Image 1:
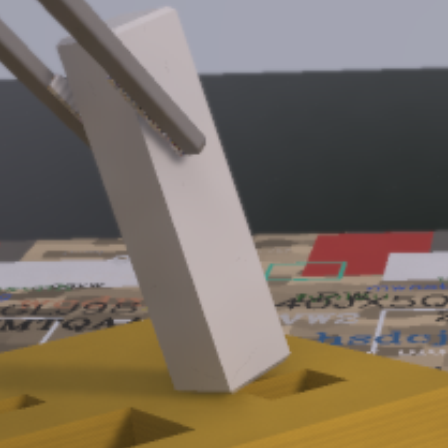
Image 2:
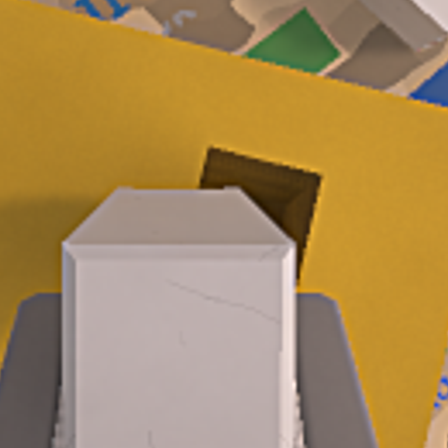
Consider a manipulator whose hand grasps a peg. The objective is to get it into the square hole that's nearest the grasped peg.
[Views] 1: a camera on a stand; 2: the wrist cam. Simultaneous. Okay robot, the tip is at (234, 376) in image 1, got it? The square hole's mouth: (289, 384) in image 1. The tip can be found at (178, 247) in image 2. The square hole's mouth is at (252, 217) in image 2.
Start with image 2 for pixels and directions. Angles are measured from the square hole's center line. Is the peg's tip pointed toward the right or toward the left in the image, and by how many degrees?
Toward the right, 3°
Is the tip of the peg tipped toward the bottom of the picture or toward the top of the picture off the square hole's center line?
Up
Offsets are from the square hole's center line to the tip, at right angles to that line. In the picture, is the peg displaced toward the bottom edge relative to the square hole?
Yes
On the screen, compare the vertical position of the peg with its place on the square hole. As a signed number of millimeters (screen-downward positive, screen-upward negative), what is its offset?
+5 mm
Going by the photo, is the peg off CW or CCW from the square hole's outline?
It's off 15° CCW.
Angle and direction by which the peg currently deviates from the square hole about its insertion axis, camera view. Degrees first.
15° counterclockwise
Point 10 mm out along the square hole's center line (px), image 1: (283, 340)
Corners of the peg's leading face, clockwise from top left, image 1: (184, 392), (236, 359), (284, 360), (232, 394)
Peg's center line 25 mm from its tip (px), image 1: (199, 274)
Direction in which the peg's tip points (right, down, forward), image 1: [0.29, 0.94, 0.19]
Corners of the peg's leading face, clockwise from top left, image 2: (125, 195), (231, 195), (231, 299), (125, 299)
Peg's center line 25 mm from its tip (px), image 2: (178, 268)
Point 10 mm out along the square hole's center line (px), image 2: (260, 209)
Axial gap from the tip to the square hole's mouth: 2 mm
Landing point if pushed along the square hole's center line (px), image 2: (177, 249)
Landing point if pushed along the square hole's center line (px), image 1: (235, 386)
